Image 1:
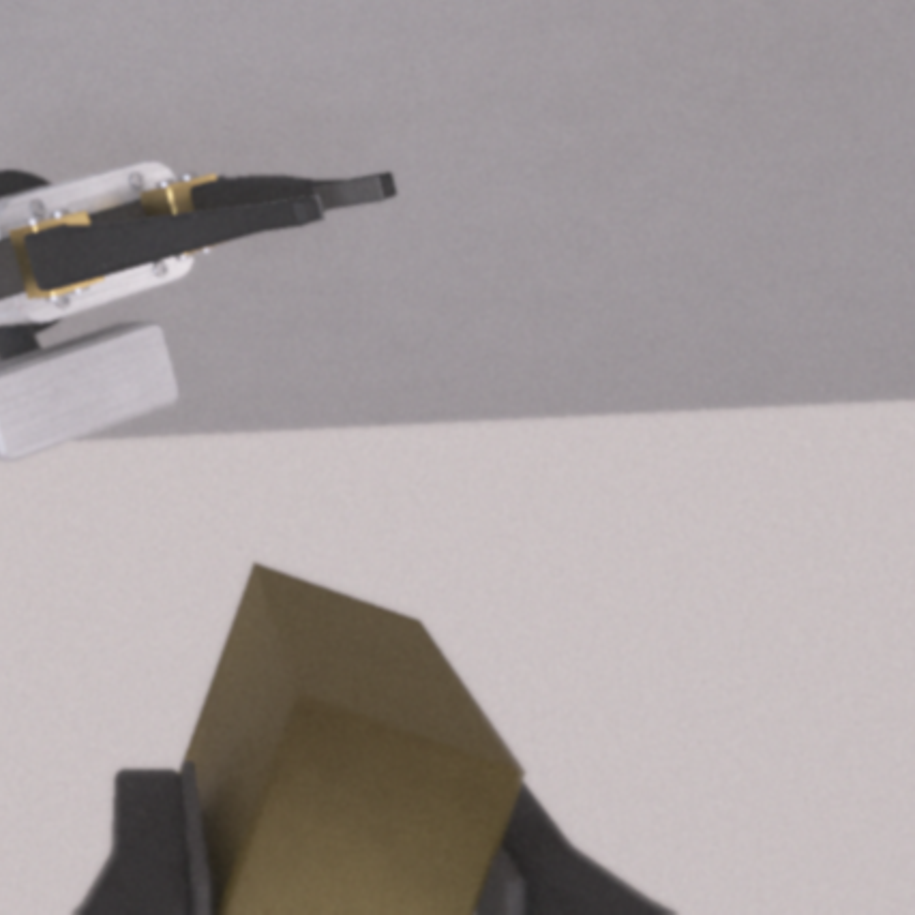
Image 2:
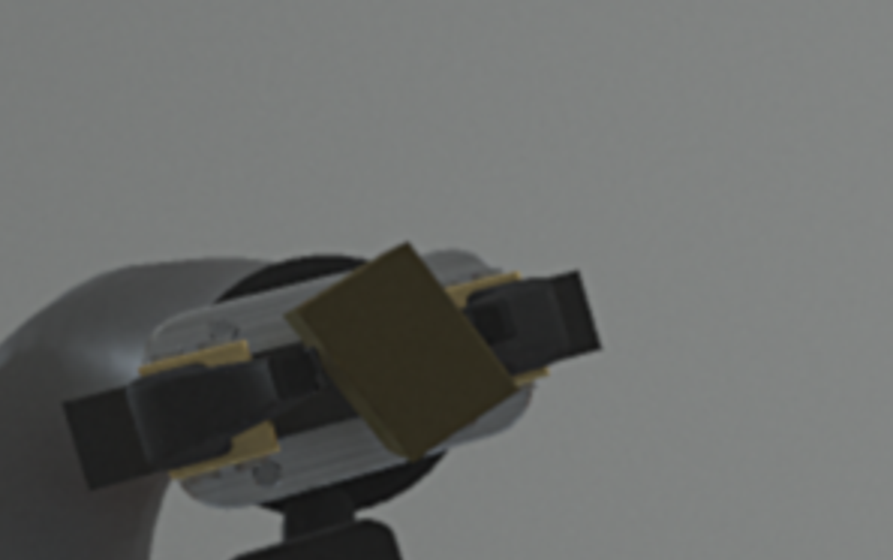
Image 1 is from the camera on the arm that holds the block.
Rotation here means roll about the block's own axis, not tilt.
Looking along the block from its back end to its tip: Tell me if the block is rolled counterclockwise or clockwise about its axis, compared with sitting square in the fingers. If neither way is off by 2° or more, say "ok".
Clockwise

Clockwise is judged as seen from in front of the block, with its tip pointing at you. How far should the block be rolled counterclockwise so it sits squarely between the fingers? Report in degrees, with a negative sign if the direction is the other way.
-19
